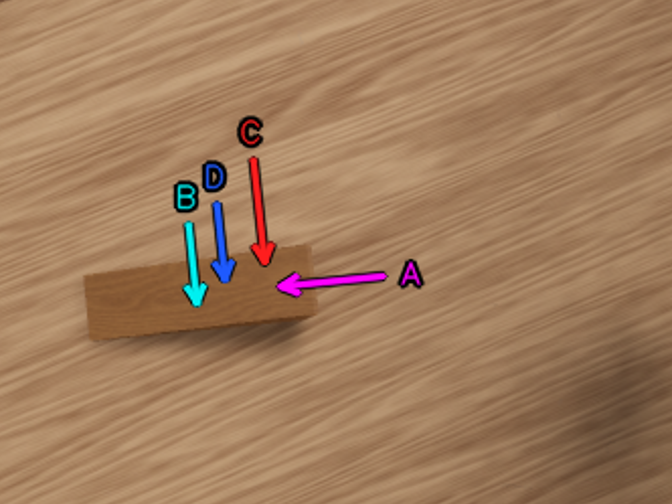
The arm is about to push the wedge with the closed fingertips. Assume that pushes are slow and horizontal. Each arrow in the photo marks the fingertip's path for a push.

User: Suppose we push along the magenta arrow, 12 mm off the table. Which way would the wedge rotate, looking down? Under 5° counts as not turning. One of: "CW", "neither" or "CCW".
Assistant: neither
